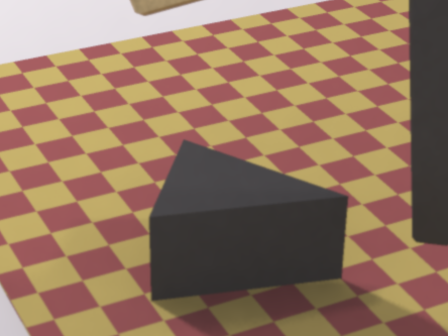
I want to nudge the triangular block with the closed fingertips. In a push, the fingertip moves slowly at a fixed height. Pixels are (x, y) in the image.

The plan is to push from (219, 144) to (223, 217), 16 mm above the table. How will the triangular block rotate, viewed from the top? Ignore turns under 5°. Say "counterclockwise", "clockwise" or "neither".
counterclockwise
